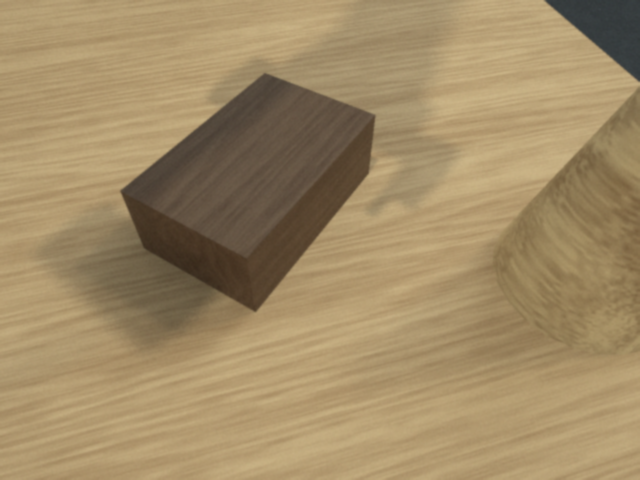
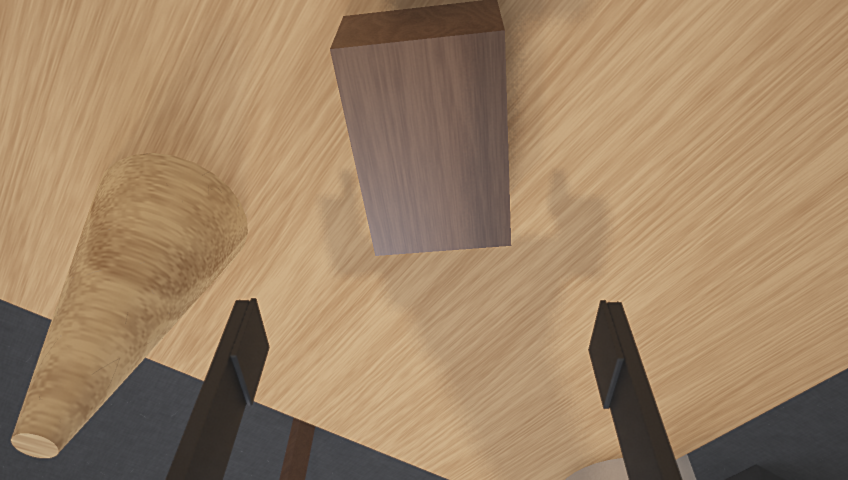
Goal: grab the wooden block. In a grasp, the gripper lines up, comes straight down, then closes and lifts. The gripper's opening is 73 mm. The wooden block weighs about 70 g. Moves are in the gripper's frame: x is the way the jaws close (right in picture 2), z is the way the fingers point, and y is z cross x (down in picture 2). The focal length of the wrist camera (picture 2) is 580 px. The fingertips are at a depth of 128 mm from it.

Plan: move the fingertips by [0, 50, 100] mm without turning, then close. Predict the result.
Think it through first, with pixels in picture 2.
Open fingertips: [345, 228] and [522, 228]
Their height above the table: 4 mm
Way in: clear.
The fingers overlap it by 25 mm from their tips.
They meet a corner or a slope.
That's too steep for friction to hold.
Answer: It slips out as the fingers close.

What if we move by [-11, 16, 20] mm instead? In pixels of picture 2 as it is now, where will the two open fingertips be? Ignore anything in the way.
[251, 308] and [524, 310]

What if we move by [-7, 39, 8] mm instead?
[272, 397] and [537, 399]

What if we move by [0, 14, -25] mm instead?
[247, 463] and [607, 468]

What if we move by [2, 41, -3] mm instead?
[297, 438] and [576, 441]
